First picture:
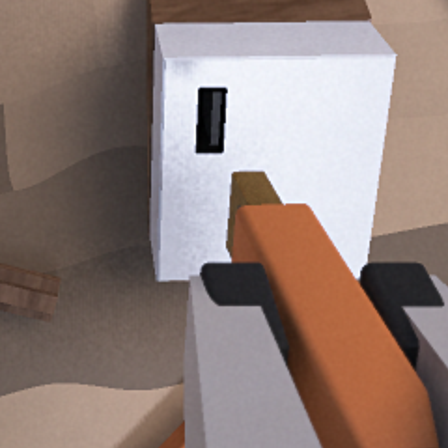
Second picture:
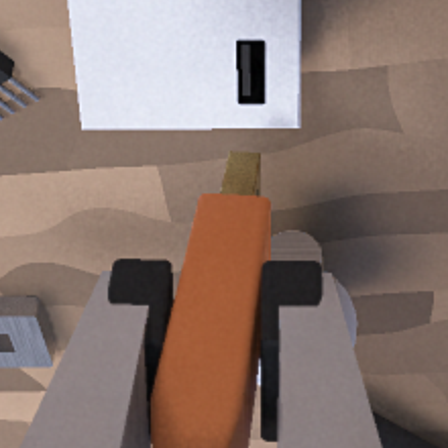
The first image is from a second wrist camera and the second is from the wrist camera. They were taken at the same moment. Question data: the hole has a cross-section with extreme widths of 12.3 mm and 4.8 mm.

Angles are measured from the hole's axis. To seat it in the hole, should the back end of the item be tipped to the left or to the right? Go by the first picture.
left

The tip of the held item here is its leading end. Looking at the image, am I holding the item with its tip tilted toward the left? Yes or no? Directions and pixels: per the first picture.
Yes

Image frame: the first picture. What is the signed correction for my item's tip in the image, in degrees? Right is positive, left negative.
5°

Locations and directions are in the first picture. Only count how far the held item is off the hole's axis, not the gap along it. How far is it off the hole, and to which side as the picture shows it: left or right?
0.9 mm to the right

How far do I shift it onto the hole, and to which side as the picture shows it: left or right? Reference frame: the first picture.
0.9 mm to the left

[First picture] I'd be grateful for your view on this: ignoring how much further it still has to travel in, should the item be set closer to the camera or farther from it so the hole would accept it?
farther

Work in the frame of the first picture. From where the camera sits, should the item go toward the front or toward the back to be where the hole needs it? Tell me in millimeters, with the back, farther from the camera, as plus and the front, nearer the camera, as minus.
+1.1 mm
